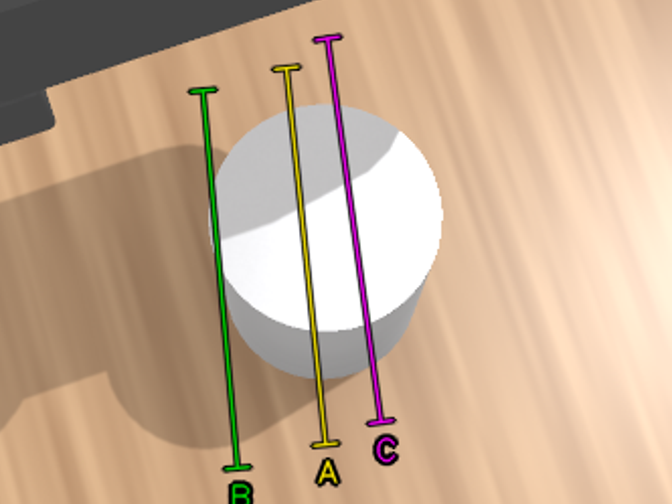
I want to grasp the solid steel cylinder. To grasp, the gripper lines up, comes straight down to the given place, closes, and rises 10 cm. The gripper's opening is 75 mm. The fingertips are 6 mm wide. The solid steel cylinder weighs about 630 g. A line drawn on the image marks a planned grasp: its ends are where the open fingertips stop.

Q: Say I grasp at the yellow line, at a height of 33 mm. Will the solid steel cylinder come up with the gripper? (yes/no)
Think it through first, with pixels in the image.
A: Open fingertips: (286, 68) and (325, 444)
Way in: clear.
The fingers overlap it by 28 mm from their tips.
Width at the pads: 40 mm
Once gripped, the pads press on it head-on.
Weight: about 630 g
Center of mass: (323, 253), 3 mm horizontally from the middle of where it's gripped
The pads can hold that.
Answer: yes
